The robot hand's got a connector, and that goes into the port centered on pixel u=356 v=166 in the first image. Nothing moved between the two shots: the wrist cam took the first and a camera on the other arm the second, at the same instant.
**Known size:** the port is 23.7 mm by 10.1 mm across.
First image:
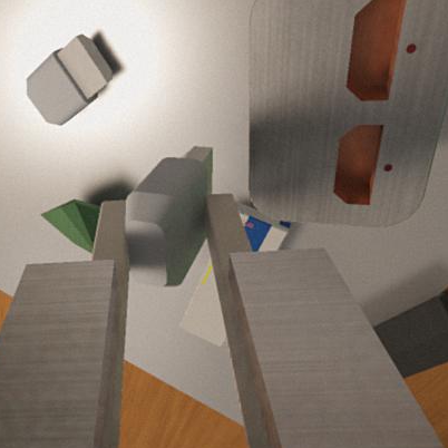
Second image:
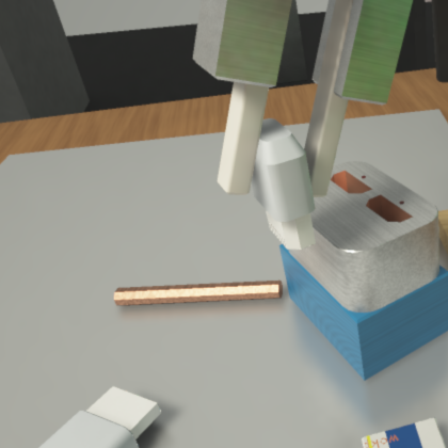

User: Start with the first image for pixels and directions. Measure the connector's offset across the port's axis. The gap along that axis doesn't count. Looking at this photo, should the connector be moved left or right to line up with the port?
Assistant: It should be moved right.
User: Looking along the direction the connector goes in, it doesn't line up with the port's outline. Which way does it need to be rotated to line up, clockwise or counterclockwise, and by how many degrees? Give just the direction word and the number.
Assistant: counterclockwise 3.4
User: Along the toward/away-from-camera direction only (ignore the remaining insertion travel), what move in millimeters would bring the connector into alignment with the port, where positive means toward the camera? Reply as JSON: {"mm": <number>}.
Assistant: {"mm": 15}
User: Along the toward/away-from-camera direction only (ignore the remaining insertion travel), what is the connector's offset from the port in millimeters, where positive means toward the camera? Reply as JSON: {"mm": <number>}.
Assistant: {"mm": -15}
